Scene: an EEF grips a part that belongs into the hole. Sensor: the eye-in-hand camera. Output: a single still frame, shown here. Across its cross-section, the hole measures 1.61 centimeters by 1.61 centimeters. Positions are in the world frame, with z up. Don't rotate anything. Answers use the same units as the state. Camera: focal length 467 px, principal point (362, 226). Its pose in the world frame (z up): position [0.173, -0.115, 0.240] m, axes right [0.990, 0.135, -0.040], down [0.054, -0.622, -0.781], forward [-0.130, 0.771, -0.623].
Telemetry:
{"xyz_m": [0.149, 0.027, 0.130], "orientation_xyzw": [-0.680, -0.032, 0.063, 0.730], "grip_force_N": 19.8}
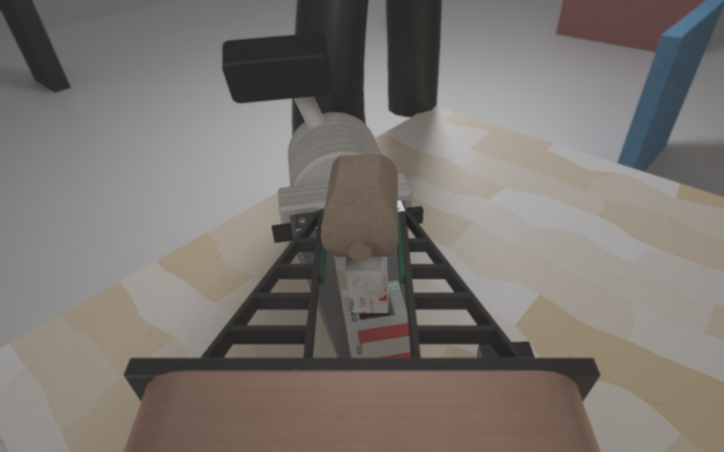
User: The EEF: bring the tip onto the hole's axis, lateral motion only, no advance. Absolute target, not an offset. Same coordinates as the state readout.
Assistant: [0.150, 0.033, 0.130]
